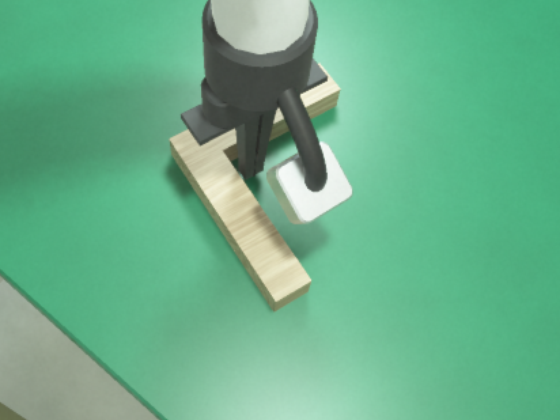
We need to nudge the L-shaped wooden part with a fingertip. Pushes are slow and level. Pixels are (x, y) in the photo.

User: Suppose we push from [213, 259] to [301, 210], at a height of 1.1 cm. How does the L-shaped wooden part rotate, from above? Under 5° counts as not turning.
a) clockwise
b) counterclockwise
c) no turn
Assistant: b
